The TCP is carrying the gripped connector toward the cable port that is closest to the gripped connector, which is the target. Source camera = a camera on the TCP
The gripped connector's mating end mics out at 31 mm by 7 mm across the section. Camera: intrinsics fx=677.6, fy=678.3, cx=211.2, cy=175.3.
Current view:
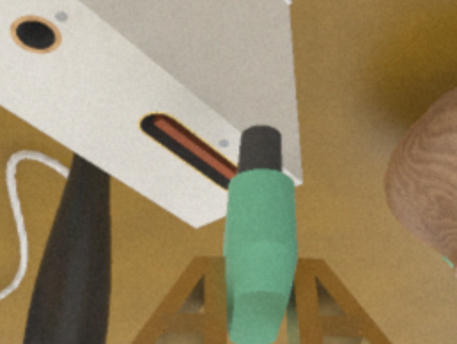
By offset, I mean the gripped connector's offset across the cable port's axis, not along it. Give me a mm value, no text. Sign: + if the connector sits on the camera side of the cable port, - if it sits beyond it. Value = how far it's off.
9
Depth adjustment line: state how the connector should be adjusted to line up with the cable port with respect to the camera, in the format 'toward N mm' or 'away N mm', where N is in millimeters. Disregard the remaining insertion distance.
away 9 mm
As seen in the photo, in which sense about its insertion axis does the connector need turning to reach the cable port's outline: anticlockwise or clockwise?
anticlockwise
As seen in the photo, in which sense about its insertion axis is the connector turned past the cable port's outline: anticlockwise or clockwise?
clockwise
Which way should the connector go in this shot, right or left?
It should go left.
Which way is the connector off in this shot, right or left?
It's off to the right.
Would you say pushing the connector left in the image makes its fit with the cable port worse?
No
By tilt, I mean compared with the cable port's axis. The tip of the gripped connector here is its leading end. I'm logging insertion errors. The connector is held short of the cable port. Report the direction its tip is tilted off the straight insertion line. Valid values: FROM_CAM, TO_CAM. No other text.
TO_CAM
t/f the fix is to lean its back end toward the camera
true
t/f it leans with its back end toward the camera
false
